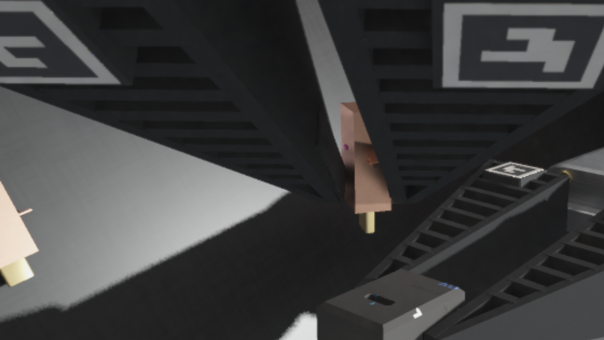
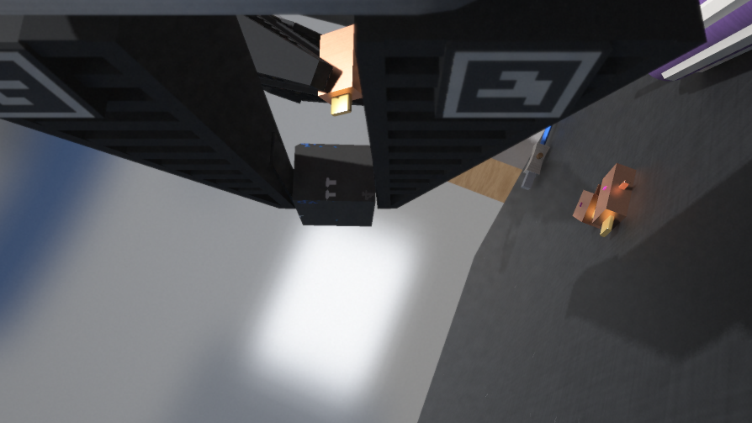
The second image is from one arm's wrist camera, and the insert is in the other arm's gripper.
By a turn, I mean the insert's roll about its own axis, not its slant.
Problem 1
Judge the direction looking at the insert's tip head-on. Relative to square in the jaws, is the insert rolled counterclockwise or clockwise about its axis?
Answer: clockwise

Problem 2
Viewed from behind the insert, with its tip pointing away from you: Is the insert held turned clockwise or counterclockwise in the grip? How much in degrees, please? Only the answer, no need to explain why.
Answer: counterclockwise, 20°

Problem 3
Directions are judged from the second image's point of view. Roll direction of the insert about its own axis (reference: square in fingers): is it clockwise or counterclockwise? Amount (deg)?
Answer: clockwise, 20°

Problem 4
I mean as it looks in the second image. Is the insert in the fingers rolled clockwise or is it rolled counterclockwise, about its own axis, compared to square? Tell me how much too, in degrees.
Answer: clockwise, 20°
